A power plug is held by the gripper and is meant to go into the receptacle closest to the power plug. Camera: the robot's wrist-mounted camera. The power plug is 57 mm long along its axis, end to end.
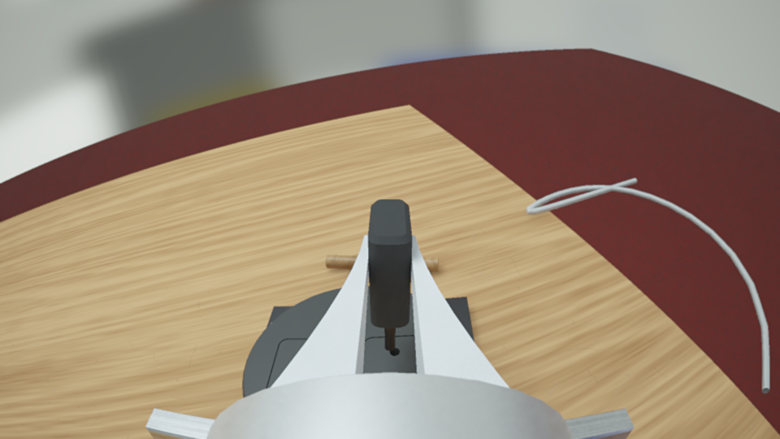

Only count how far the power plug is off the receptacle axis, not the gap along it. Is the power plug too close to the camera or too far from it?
Too far
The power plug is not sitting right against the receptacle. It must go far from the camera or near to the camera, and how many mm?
Near to the camera, by 3.9 mm.
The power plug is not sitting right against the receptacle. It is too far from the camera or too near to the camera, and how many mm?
Too far from the camera, by 3.9 mm.
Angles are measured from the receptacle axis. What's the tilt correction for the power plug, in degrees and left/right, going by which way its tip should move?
7° right
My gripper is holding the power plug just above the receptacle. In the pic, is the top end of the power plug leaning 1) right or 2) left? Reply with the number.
1
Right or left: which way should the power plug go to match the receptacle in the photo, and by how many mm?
Left, 0.8 mm
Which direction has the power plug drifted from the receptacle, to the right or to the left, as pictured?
It has drifted to the right.
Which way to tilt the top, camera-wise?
Toward the camera.
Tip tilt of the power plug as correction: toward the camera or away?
As correction, the tip should be tilted 5° away from the camera.
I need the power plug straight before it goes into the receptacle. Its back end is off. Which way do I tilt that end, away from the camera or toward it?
Toward the camera.
